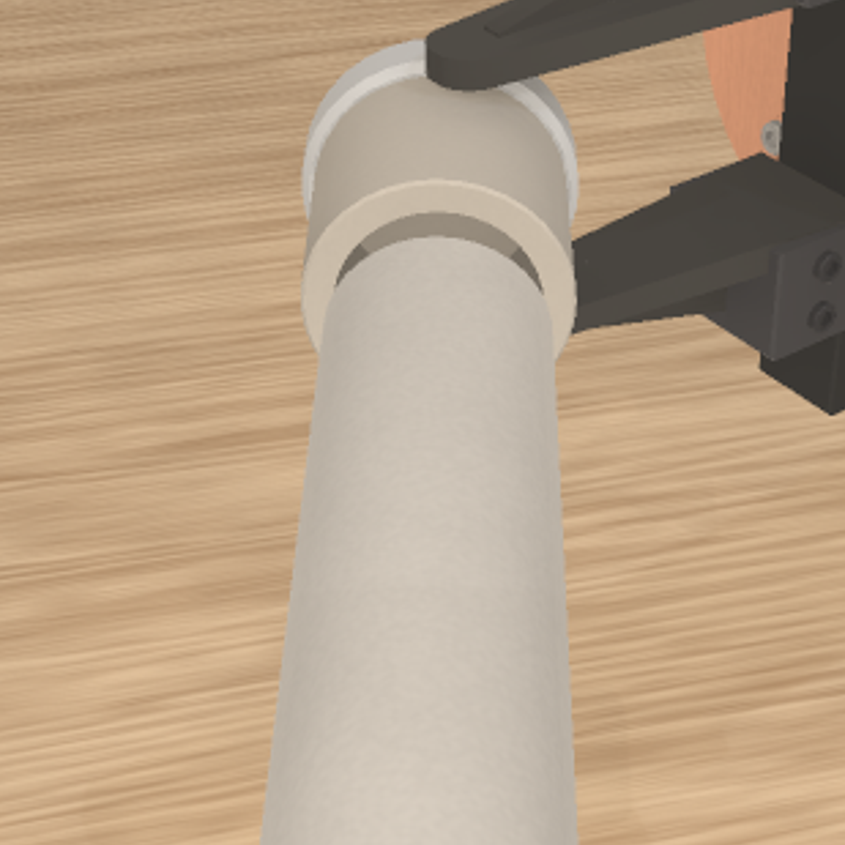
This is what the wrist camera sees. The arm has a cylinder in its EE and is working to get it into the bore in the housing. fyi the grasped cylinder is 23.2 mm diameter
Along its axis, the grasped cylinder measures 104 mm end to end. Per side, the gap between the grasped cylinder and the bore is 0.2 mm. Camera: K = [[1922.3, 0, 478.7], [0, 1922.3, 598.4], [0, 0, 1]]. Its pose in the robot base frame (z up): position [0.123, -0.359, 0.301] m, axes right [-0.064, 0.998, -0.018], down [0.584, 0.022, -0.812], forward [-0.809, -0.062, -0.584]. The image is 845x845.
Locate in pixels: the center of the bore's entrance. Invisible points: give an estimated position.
[438, 306]

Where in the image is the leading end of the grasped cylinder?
[438, 338]

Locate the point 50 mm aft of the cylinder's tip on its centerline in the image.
[425, 673]

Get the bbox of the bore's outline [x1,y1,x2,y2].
[333, 212, 542, 393]

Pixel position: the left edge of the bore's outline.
[333, 304]

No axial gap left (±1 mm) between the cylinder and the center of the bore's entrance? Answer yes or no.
no

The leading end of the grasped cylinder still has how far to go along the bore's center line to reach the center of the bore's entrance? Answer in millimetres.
21 mm

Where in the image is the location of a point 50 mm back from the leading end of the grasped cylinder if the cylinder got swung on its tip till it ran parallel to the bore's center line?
[432, 673]

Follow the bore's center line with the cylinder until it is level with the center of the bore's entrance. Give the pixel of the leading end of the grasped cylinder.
[439, 235]

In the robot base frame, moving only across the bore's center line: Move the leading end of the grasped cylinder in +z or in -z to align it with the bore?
-z

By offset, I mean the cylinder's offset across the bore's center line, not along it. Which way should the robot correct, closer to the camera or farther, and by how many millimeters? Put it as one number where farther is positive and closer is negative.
+9 mm

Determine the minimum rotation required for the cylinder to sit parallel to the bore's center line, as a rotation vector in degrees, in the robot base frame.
[0, 0, 1]

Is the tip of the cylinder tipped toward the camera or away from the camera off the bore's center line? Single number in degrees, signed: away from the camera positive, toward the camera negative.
0

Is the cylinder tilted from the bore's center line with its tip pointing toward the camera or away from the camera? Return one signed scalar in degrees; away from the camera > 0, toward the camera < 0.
0

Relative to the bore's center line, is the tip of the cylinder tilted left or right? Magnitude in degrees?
right, 1 degree
